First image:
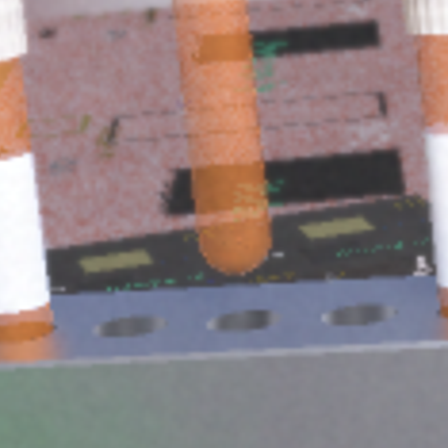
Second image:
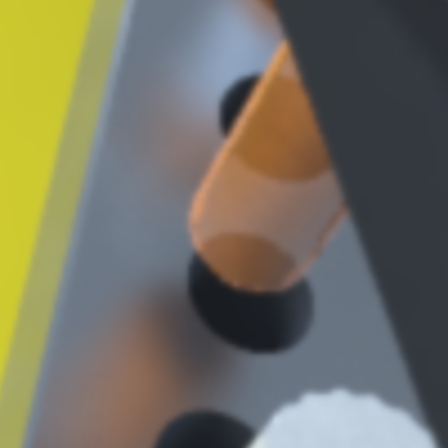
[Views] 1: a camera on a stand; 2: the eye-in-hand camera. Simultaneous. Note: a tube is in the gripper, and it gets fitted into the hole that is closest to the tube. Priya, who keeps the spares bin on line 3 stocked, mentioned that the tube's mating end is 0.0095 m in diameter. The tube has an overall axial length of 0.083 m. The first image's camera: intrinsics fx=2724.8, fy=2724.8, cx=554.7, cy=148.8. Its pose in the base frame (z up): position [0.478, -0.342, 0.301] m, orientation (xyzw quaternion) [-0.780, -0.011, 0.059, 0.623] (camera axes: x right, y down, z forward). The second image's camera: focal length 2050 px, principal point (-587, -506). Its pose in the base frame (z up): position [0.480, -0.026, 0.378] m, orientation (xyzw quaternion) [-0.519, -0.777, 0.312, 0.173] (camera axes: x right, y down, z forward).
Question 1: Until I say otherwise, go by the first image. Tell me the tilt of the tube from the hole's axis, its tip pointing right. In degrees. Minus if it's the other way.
0

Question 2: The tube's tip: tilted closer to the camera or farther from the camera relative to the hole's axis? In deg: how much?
0 degrees

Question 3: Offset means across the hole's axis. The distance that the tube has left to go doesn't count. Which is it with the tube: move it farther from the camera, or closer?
Move it farther from the camera, 2.6 mm.

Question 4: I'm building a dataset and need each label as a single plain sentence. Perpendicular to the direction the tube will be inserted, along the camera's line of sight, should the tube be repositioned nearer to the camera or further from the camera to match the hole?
It should be repositioned further from the camera.
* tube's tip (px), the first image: (238, 272)
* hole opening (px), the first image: (244, 320)
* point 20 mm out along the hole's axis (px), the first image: (229, 175)
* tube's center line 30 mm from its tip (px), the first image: (214, 50)
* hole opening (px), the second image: (250, 292)
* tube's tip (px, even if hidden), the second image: (239, 251)
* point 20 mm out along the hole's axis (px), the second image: (315, 193)
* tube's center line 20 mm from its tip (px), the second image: (306, 145)
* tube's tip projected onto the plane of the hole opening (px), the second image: (217, 285)
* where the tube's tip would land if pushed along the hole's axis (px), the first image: (244, 326)

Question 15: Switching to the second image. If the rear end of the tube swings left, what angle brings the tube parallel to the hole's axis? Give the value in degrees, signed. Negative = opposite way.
0

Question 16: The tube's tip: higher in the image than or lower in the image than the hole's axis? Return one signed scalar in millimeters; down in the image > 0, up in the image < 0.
-0.6
